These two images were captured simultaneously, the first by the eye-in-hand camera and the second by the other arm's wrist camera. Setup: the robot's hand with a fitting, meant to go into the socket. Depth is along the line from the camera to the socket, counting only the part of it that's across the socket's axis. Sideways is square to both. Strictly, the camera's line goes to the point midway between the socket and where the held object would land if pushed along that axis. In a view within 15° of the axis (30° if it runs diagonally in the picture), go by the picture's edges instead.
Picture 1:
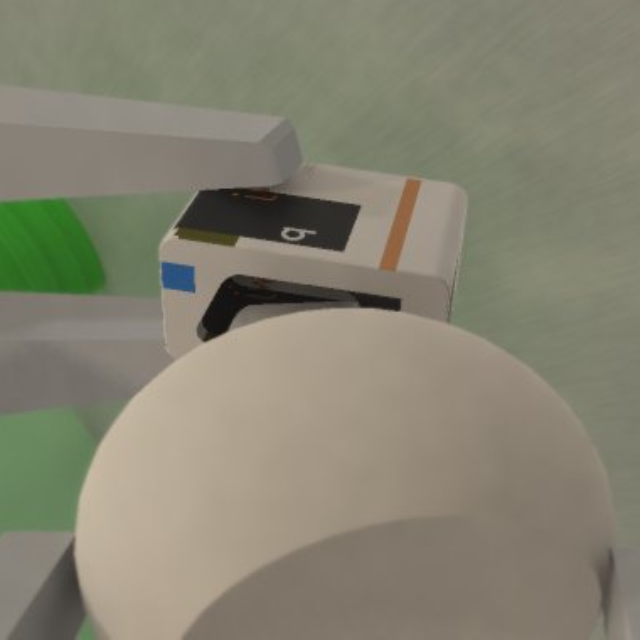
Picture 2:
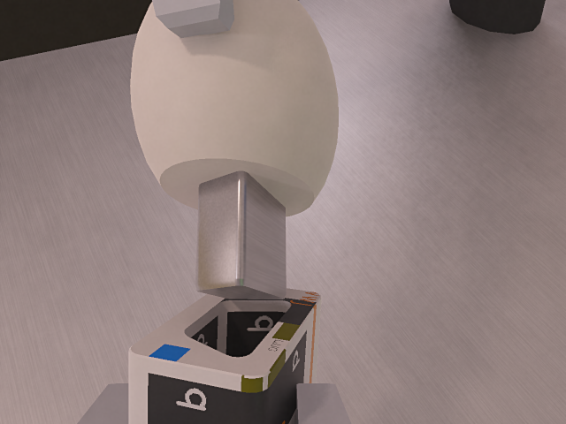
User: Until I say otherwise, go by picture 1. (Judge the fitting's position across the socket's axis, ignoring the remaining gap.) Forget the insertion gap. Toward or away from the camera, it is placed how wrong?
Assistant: Too much toward the camera

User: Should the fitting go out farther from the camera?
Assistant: Yes

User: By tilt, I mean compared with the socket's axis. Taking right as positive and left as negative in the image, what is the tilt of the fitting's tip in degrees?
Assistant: -19°

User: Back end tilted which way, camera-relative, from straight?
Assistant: Toward the camera.

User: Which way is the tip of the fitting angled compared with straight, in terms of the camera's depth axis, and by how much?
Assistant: Away from the camera, 17°

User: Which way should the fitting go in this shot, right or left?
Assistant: It should go left.

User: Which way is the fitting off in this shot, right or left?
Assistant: It's off to the right.

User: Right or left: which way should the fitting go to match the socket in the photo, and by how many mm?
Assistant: Left, 1.9 mm
